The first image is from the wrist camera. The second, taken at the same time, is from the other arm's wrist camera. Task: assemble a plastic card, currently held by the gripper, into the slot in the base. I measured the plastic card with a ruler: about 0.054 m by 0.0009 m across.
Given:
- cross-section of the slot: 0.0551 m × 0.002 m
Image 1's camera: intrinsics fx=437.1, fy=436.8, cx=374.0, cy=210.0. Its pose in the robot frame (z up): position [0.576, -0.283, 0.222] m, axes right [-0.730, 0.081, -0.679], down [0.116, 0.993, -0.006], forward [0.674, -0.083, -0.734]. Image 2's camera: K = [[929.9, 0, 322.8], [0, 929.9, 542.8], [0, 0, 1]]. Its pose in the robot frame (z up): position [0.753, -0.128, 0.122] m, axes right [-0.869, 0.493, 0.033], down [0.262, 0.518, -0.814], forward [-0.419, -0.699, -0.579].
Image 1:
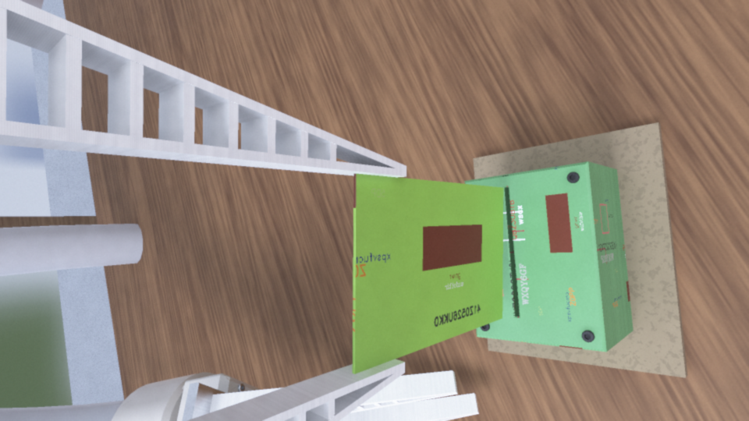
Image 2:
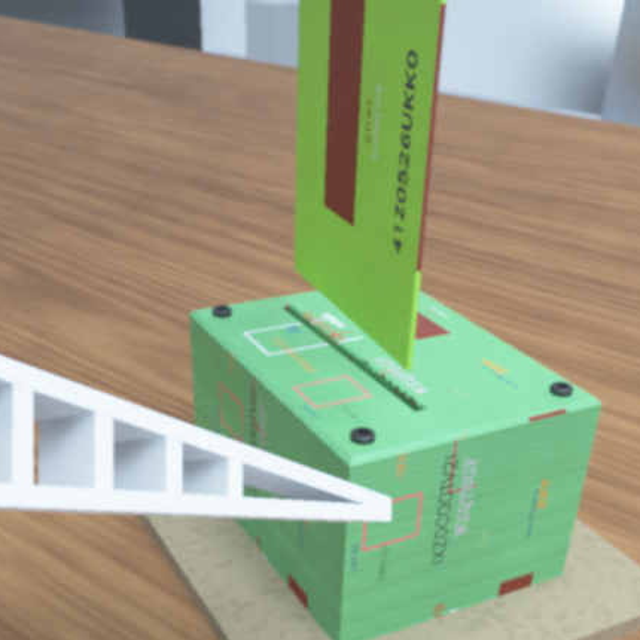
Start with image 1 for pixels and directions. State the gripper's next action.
Turn the plastic card 5° anticlockwise, as seen from its rear end. Then push it straight in.
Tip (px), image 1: (502, 252)
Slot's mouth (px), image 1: (511, 251)
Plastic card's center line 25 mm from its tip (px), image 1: (470, 257)
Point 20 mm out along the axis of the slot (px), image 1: (488, 254)
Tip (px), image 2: (346, 315)
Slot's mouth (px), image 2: (345, 351)
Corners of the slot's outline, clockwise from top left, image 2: (281, 305), (289, 304), (424, 407), (414, 409)
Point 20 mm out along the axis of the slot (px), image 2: (350, 252)
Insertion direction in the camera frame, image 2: [-0.03, 0.81, 0.58]
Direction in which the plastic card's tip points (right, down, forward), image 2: [-0.03, 0.81, 0.58]
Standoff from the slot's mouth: 7.7 mm
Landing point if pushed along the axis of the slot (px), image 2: (344, 351)
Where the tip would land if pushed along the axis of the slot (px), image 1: (510, 251)
